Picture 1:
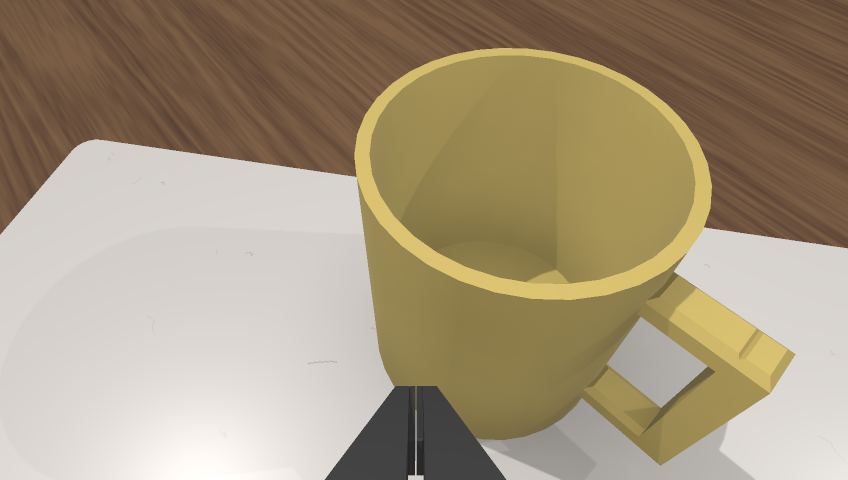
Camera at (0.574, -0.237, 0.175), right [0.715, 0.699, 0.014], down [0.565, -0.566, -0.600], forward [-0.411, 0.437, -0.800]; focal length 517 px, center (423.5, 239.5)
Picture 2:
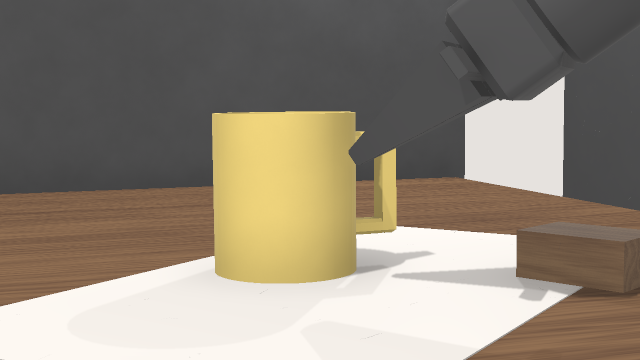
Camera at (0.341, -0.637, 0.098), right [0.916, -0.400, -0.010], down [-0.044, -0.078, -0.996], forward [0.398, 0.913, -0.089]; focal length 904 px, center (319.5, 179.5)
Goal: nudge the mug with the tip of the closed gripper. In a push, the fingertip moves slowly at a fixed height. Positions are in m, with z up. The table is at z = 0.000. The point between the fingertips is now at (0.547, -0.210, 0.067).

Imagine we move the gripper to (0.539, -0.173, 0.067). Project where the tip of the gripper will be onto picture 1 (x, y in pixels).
(499, 275)

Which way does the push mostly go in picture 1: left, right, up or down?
up

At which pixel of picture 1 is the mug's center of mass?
(514, 282)

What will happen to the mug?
It slides along with almost no turn.
